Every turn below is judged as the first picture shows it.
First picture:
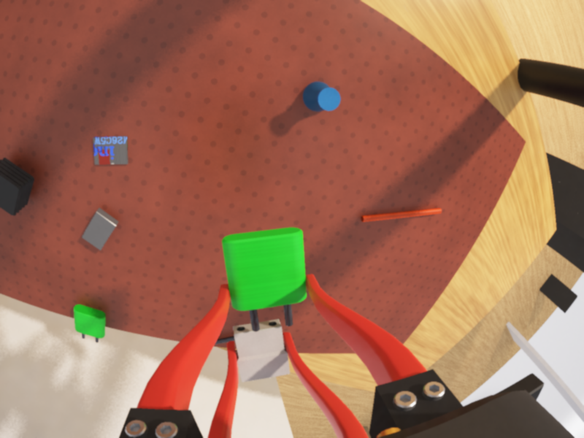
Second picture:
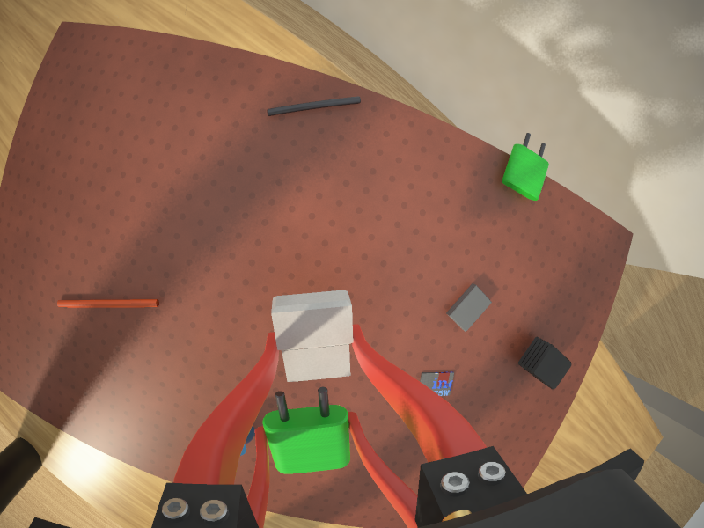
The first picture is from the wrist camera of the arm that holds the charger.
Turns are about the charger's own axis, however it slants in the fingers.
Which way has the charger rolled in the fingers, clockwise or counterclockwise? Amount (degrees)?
counterclockwise, 5°

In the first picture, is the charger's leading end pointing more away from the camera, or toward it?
away

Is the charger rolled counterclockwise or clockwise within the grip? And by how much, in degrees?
counterclockwise, 5°
